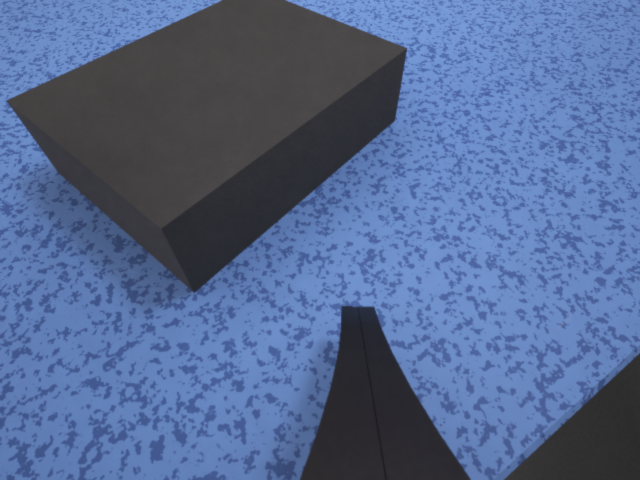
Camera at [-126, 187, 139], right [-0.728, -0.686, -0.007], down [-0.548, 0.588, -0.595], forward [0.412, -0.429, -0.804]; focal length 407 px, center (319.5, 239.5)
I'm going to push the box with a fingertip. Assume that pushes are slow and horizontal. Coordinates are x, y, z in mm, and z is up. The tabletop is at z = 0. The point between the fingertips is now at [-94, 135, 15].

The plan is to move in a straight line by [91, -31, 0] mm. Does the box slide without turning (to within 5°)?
Yes.

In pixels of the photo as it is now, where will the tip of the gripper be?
[248, 147]

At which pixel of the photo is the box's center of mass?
[228, 112]

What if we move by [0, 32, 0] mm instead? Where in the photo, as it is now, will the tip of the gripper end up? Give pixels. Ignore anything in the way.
[286, 390]

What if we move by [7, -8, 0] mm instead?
[357, 289]

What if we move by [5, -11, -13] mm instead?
[363, 304]
